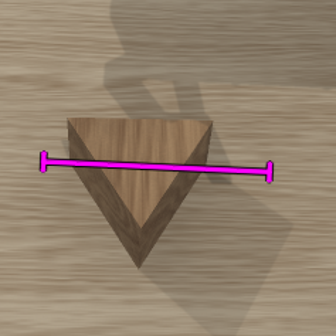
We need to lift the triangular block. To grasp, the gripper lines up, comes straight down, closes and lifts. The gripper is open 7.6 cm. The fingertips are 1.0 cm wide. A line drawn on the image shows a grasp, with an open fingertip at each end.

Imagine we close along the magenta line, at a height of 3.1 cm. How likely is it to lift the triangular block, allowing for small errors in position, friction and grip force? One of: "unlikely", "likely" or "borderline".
unlikely
